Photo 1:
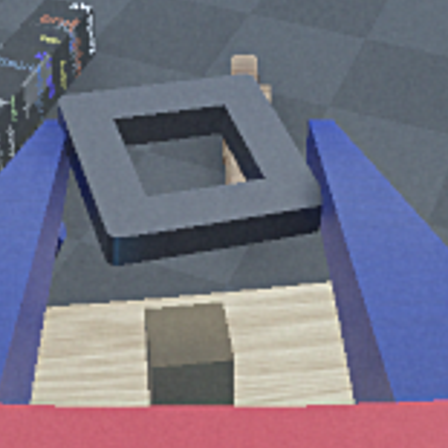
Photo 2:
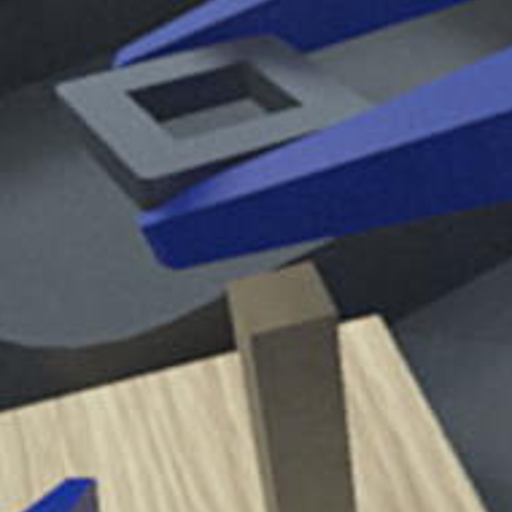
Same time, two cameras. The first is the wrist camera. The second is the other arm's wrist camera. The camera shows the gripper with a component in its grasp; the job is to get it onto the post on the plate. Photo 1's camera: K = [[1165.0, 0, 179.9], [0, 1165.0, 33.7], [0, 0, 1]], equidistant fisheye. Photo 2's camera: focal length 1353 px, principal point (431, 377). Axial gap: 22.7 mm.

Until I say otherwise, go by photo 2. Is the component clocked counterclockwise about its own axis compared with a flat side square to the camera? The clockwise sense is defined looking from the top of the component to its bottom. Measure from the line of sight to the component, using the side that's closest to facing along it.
yes
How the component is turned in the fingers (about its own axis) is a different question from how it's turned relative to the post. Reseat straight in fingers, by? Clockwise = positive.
+18°
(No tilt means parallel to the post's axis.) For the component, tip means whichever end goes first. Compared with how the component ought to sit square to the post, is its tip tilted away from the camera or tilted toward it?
Toward it
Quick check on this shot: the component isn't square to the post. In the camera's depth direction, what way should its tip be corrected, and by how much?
Away from the camera, 6°
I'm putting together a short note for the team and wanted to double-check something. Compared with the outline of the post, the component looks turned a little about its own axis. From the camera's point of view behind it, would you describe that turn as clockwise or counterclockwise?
Counterclockwise
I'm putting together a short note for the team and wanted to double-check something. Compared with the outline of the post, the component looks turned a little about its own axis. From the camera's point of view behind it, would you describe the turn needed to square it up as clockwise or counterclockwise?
Clockwise
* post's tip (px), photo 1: (188, 333)
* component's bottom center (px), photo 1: (184, 177)
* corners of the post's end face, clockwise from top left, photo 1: (144, 308), (223, 301), (234, 359), (151, 367)
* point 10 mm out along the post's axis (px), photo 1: (187, 279)
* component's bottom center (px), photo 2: (218, 139)
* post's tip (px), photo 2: (281, 297)
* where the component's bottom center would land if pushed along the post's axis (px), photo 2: (244, 305)
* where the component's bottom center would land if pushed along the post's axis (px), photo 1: (185, 309)
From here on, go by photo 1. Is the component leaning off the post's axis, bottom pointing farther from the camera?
yes
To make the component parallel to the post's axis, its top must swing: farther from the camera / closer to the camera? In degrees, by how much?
2 degrees farther
